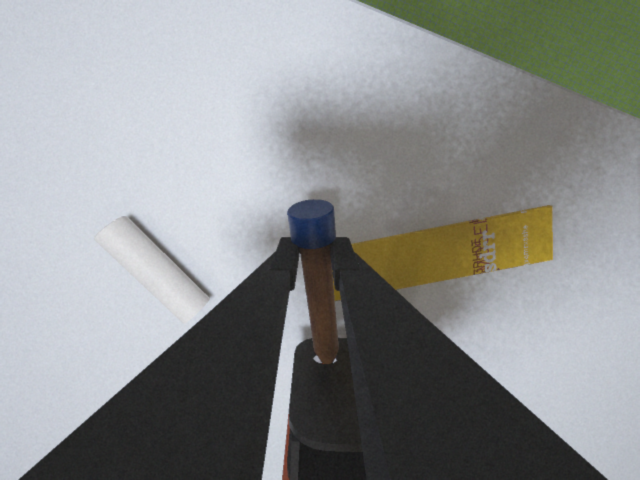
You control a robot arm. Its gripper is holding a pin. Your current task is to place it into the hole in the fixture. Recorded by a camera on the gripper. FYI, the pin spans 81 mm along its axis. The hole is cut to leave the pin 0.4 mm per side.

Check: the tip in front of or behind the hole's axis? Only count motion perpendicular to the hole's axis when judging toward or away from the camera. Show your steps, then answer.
Tip at (327,357), hole at (325,356)
Gap along the axis ≈ 2.9 mm
Pushed straight in, it lands at (327,362)
Its miss has a component of 6.4 px toward the viewer
Scale that way ≈ 1.24 px/mm
Offset = 6.4 / 1.24 = 5.2 mm
Final answer: in front
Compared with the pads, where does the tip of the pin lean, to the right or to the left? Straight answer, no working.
right
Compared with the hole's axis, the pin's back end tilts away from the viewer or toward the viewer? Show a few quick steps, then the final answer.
If it were straight, the pin would be seen about 55° from end-on
It's seen about 39° from end-on
Its back end leans 55 - 39 = 16° toward the viewer, so its tip points away from the viewer
Final answer: toward
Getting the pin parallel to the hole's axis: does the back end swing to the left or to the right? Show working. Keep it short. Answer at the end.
Tip at (327,357)
50 mm back along its center line: (318,275)
If it were straight, that would be at (333,261)
The difference has a component of 14.3 px to the left
At about 2.33 px/mm, that's 14.3 / 2.33 = 6.1 mm
Its back end leans asin(6.1 / 50) = 7° that way, so its tip points to the right
Final answer: right
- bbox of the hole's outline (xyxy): [312, 348, 337, 364]
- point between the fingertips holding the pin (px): (314,245)
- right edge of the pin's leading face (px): (335,357)
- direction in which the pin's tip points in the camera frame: [0.09, 0.86, 0.51]
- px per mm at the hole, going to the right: 2.0
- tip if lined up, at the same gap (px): (325,351)
